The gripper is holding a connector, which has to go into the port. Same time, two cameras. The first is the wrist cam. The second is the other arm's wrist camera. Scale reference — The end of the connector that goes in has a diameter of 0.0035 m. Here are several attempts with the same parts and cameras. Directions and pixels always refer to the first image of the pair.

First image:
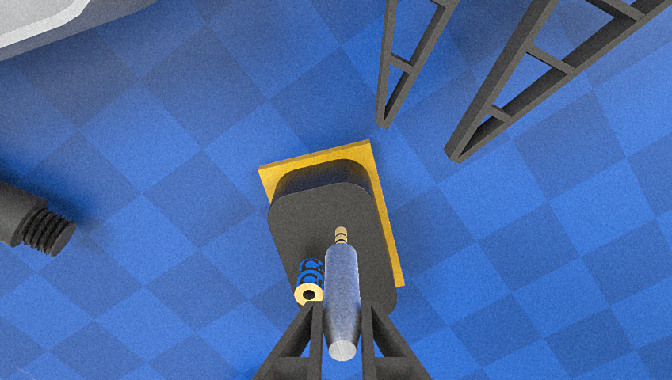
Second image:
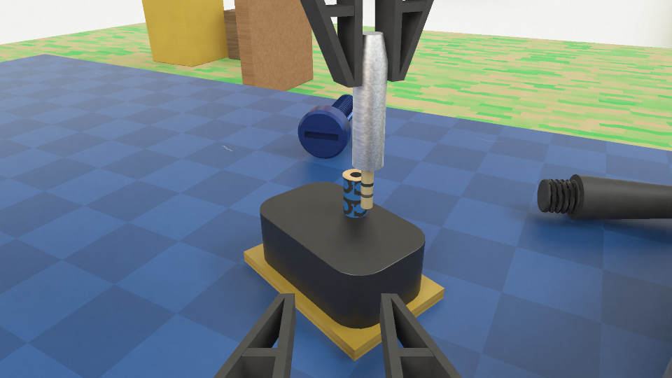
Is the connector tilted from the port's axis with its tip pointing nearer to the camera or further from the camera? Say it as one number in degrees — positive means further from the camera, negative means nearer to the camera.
+1
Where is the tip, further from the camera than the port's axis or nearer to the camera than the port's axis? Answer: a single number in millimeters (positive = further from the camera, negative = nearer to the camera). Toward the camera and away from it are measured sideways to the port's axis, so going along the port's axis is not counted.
-27
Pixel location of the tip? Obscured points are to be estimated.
(340, 230)

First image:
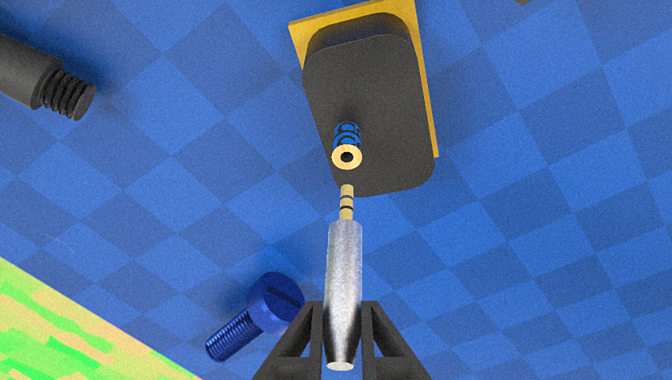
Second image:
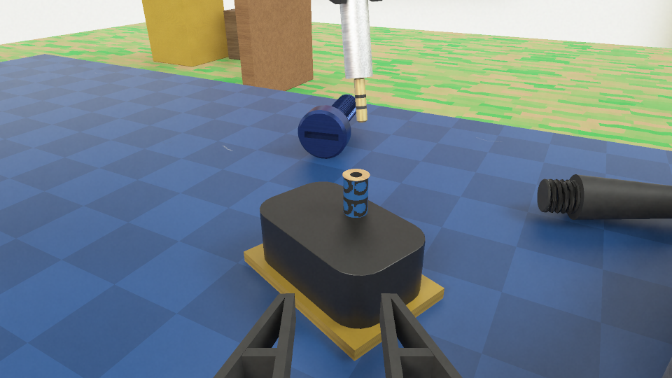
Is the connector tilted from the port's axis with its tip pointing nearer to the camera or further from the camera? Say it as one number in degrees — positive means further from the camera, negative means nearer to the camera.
-13
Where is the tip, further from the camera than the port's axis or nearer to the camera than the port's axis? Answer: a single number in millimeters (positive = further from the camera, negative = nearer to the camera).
-4
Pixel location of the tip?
(347, 186)

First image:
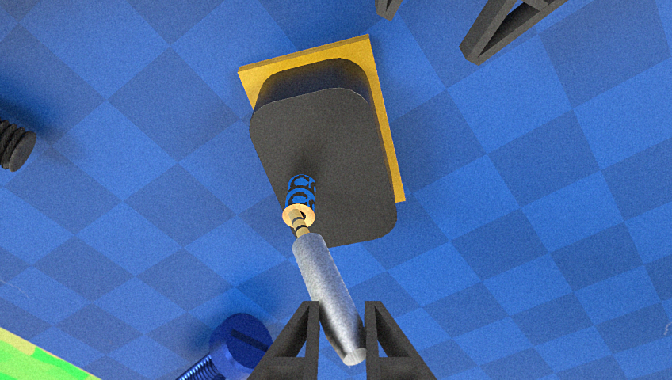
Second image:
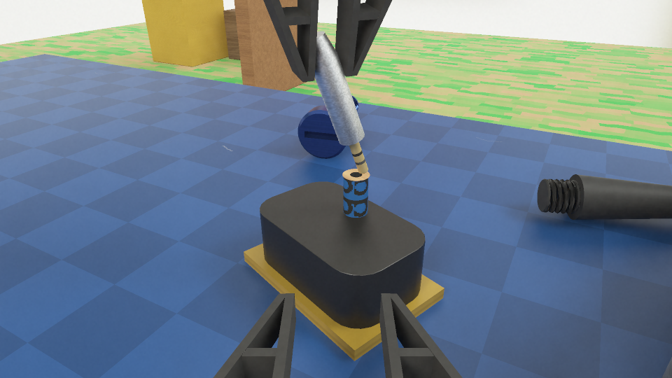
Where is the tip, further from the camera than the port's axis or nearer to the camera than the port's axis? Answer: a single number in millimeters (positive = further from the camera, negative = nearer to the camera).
-4
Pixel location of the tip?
(294, 212)

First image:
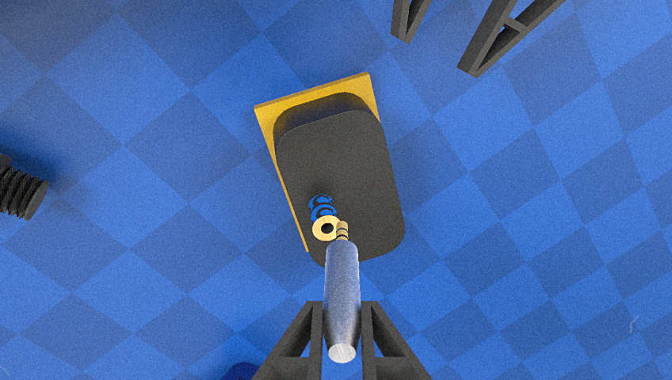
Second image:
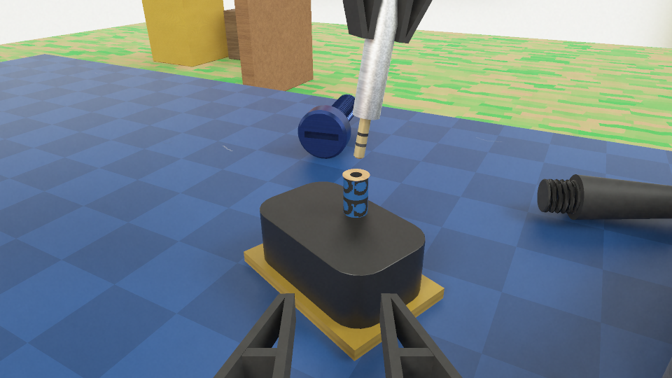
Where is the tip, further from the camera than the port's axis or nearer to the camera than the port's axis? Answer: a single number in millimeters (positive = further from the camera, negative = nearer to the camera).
-6
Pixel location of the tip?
(341, 224)

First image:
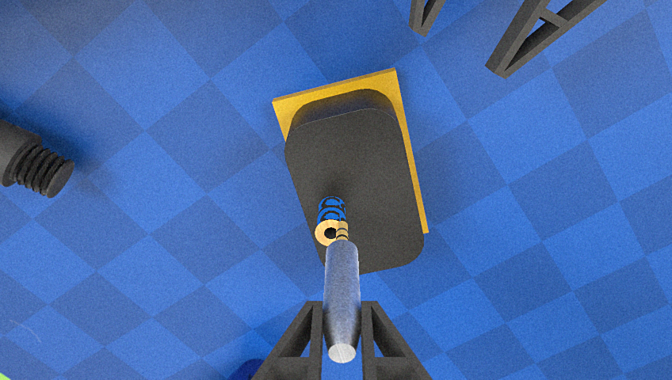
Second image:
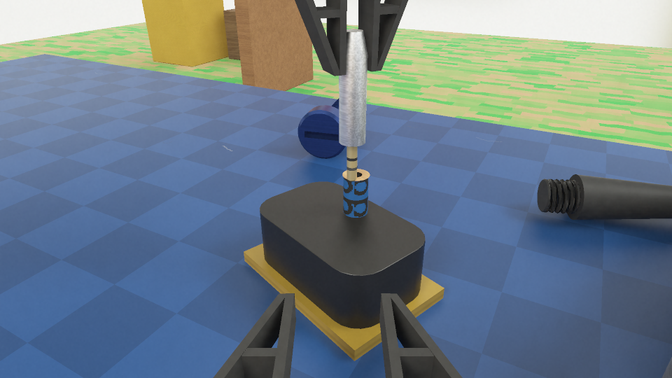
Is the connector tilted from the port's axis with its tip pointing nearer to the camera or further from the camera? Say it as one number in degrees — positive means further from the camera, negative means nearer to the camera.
0
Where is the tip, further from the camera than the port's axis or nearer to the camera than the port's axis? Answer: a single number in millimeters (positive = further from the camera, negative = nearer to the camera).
-3
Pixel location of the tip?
(341, 224)
